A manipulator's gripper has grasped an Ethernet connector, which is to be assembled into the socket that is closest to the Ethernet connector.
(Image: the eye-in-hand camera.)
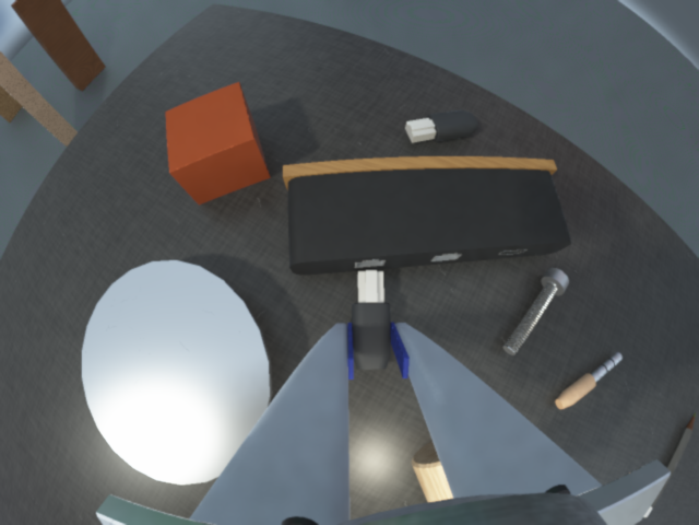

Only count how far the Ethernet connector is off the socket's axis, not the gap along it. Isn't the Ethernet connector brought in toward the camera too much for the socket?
No

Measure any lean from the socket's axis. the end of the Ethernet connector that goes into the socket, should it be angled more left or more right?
left
